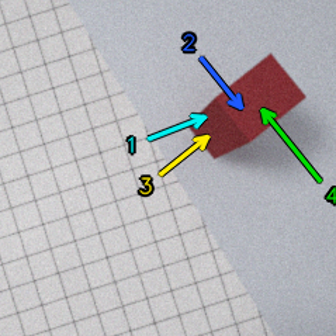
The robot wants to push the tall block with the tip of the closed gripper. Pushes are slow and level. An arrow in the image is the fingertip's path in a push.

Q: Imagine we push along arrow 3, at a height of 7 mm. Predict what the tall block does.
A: It slides along with almost no turn.
